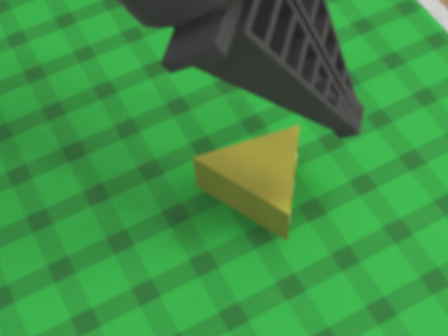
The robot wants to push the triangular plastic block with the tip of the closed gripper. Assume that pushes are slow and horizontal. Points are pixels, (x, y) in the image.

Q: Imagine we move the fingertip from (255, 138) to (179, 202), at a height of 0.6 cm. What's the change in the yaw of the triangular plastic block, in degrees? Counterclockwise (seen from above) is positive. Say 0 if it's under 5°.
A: 18
